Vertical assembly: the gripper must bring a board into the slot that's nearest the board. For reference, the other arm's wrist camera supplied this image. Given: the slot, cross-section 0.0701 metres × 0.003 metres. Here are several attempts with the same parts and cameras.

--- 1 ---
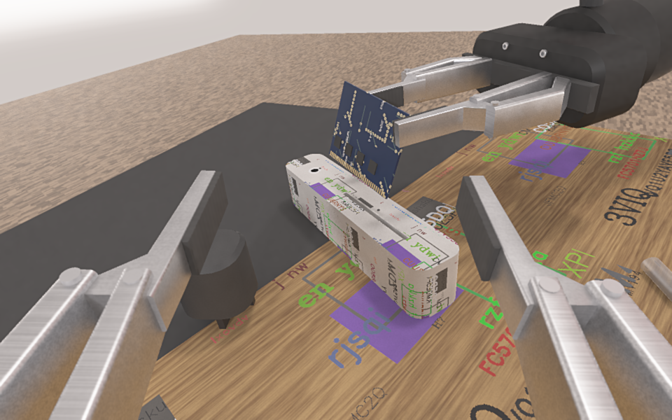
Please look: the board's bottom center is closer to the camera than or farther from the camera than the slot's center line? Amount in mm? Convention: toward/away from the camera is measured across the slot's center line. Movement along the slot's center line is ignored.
farther, 26.7 mm
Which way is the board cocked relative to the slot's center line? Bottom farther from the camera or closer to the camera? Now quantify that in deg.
closer, 3°
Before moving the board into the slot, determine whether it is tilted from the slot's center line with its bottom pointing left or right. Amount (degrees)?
left, 17°
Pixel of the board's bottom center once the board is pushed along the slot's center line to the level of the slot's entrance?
(357, 193)
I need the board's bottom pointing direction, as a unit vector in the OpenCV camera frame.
[-0.20, 0.86, 0.48]

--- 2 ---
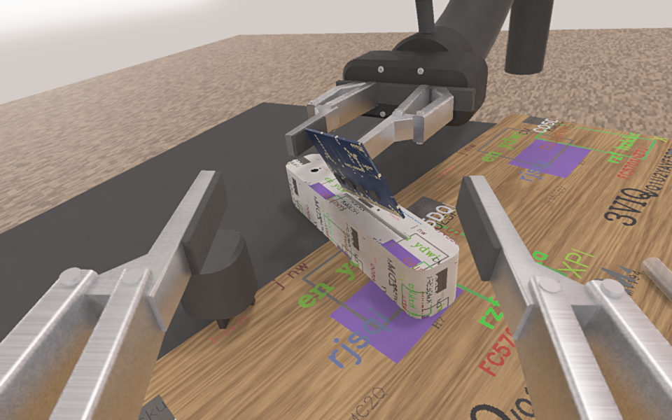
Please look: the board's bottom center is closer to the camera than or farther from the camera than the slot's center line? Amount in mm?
farther, 0.6 mm
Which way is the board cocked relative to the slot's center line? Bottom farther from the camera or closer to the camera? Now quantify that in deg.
farther, 5°
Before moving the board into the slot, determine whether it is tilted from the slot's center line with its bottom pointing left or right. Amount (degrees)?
right, 23°
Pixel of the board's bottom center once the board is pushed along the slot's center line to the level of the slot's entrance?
(372, 212)
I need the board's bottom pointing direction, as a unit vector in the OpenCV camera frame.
[0.49, 0.70, 0.52]

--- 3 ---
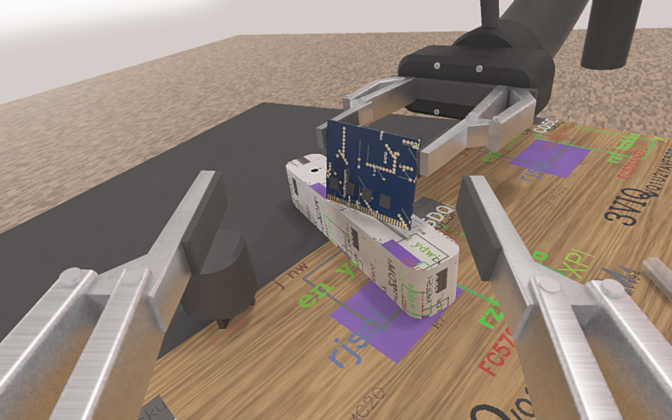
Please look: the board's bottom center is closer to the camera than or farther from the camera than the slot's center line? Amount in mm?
closer, 3.0 mm
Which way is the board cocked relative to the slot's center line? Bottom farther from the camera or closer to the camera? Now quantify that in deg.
closer, 8°
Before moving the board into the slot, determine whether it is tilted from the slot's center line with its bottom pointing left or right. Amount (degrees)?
left, 7°
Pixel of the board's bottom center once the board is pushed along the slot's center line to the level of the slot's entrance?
(365, 216)
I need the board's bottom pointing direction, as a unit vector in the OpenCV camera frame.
[-0.03, 0.91, 0.42]

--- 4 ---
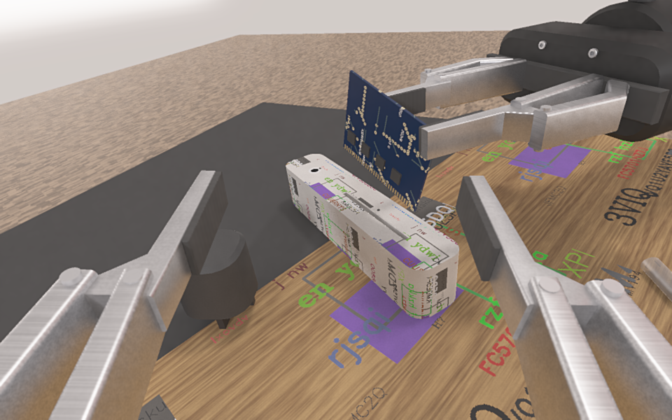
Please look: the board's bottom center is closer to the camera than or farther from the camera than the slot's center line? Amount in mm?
closer, 1.0 mm
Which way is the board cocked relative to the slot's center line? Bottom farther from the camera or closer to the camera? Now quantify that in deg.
farther, 15°
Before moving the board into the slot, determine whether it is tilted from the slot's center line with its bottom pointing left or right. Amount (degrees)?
left, 10°
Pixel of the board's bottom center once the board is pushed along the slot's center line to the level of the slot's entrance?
(379, 213)
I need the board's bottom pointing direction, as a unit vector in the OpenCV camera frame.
[-0.06, 0.67, 0.74]

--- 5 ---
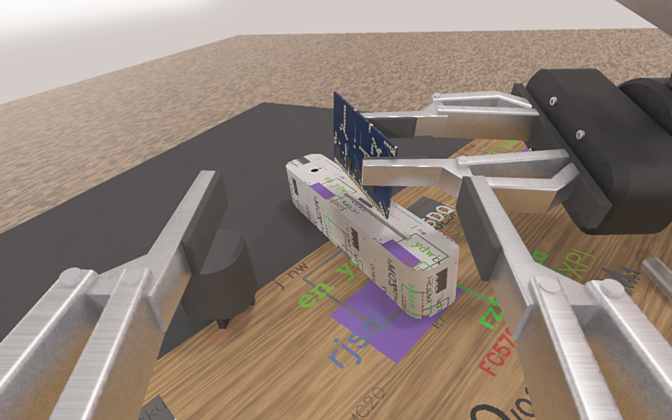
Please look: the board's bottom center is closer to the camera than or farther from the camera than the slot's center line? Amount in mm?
farther, 16.7 mm
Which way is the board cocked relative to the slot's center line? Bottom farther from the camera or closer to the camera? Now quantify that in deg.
farther, 13°
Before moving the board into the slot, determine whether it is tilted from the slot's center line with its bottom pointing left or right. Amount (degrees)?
left, 6°
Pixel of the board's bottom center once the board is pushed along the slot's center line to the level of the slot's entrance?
(360, 200)
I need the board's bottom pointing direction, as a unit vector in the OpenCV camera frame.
[0.00, 0.71, 0.71]

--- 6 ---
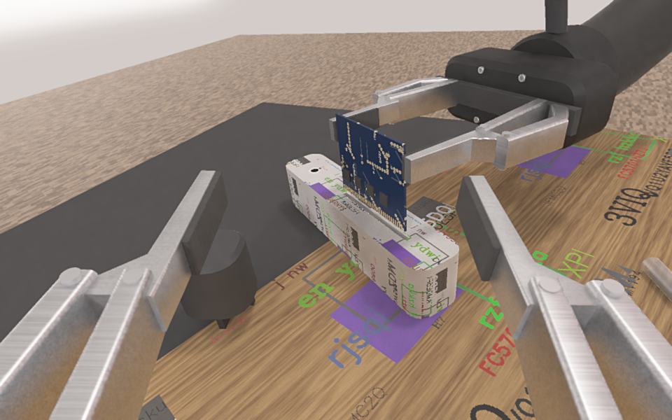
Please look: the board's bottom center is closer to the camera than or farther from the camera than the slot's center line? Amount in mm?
0.0 mm
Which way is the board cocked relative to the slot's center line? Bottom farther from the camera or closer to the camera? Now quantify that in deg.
0°
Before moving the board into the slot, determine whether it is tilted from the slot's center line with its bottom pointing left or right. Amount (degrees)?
0°
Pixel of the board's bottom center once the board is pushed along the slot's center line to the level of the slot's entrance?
(372, 212)
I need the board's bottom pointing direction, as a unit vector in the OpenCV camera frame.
[0.10, 0.84, 0.53]

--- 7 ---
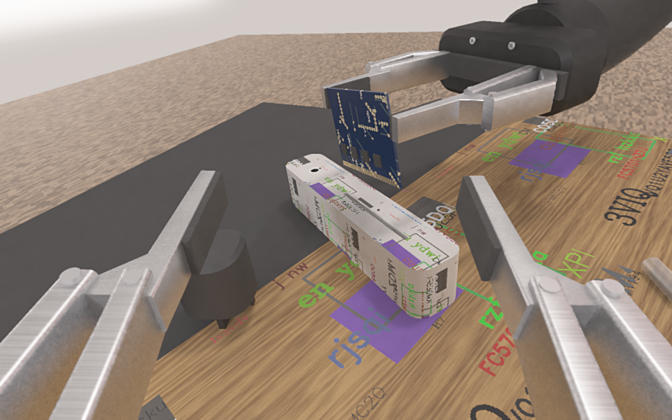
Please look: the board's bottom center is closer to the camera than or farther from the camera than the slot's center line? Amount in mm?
farther, 12.2 mm
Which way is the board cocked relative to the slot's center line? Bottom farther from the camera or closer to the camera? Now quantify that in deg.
closer, 6°
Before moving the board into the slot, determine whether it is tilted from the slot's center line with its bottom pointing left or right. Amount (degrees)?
right, 6°
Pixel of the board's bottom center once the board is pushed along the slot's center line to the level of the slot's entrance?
(371, 203)
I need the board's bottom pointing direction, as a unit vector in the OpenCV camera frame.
[0.20, 0.88, 0.42]

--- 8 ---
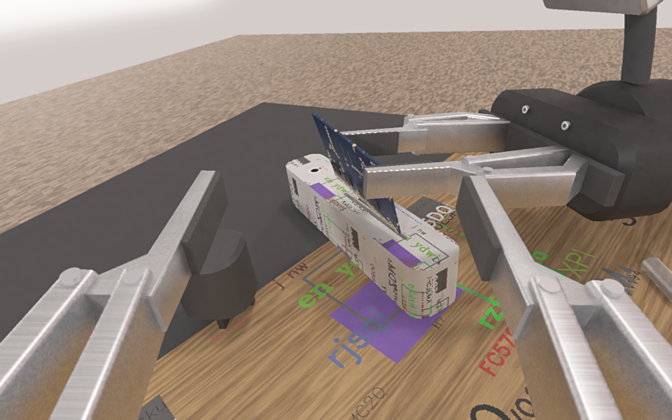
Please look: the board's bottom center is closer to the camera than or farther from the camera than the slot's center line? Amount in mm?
closer, 2.8 mm
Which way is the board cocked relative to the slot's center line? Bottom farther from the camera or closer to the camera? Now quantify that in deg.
farther, 18°
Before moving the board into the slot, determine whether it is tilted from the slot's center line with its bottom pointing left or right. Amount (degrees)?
right, 9°
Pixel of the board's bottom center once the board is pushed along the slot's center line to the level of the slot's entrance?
(366, 215)
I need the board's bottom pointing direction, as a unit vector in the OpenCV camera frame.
[0.26, 0.62, 0.74]
